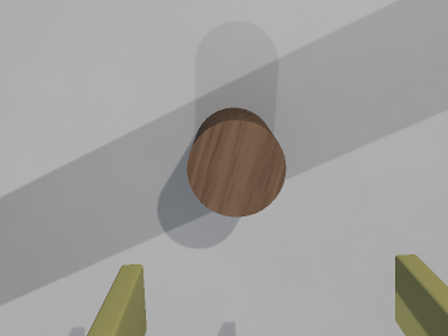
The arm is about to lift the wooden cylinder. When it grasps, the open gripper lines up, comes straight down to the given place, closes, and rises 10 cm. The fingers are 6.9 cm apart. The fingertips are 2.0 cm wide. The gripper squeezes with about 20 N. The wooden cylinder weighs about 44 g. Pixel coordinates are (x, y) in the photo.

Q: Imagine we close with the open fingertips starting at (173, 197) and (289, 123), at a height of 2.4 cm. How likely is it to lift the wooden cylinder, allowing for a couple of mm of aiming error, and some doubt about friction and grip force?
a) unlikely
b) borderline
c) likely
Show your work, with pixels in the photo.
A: Way in: clear.
The fingers overlap it by 2.5 cm from their tips.
Width at the pads: 4.3 cm
Once gripped, the pads press on it head-on.
Weight: about 44 g
Center of mass: (235, 156), 0.1 cm horizontally from the middle of where it's gripped
The pads can hold that.
Answer: c
